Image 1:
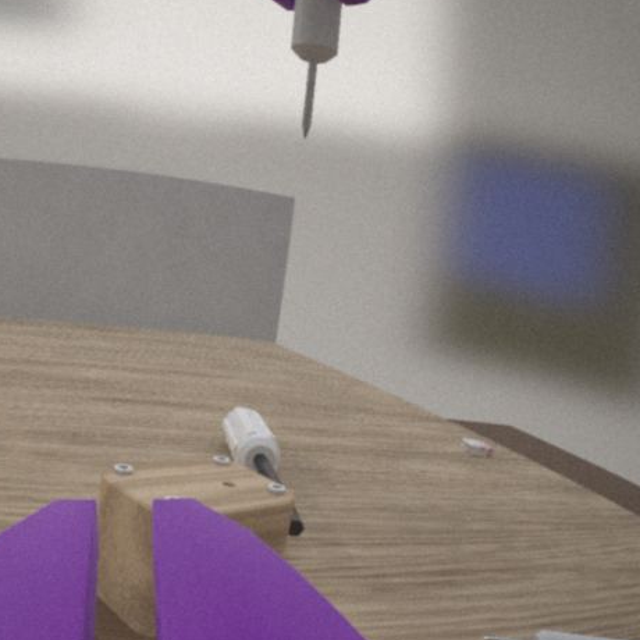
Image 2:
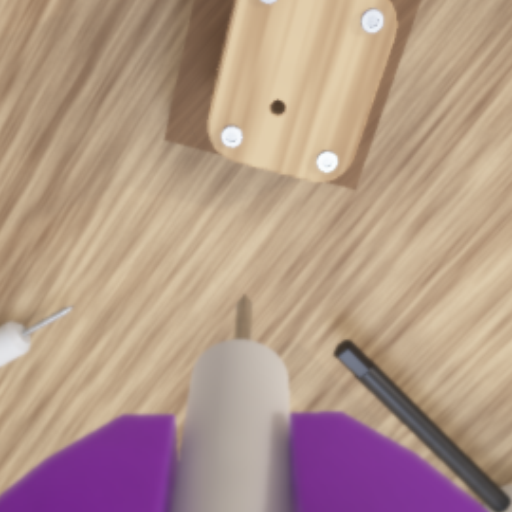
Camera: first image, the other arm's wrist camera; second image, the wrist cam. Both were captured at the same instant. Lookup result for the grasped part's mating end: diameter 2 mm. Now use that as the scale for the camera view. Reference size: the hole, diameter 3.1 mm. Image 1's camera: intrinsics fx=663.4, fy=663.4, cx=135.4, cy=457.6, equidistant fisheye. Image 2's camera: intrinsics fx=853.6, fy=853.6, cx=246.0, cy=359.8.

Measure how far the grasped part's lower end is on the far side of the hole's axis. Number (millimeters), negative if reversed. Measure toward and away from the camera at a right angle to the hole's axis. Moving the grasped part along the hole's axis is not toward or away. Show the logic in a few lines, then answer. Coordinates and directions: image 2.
Image 2: leading end at (245, 294), hole at (277, 108)
Image 1: leading end at (304, 138), hole at (229, 484)
Let g be the gap along the axis, d the offset away from image 2's camera, and s the offset to the right in image 2
s ≈ -5.8 mm
In image 2 it looks 22.0 mm out along the axis: 0.26 g + 0.96 d + 0.06 s = 22.0
In image 1 it looks 73.7 mm out along the axis: 0.95 g + 0.27 d + 0.16 s = 73.7
Solving: g = 77.9 mm, d = 2.2 mm
So: +2.2
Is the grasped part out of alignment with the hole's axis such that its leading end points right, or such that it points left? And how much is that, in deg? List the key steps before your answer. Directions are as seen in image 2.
Leading end at (245, 294)
30 mm back along its center line: (236, 436)
If it were straight, that would be at (241, 439)
The difference has a component of 5.1 px left
At about 10.5 px/mm, that's 5.1 / 10.5 = 0.5 mm
Its tail end leans asin(0.5 / 30) = 1° that way, so its leading end points right
So: right, 1 deg
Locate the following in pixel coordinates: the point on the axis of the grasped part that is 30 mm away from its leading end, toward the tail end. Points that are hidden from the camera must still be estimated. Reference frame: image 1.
(317, 11)
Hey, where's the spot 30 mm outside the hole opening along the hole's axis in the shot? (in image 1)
(249, 354)
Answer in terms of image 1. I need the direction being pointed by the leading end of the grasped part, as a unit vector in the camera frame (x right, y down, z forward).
[-0.11, 0.94, 0.32]
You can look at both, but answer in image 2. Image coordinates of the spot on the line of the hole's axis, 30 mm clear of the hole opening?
(281, 155)
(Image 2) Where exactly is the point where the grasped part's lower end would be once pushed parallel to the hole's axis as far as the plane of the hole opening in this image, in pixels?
(249, 118)
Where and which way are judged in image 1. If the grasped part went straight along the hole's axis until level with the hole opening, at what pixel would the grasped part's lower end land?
(254, 490)
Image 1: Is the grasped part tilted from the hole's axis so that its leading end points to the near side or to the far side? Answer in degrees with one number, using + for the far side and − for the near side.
+1
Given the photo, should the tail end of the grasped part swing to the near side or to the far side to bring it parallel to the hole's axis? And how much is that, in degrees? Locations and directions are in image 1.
far side, 1 deg
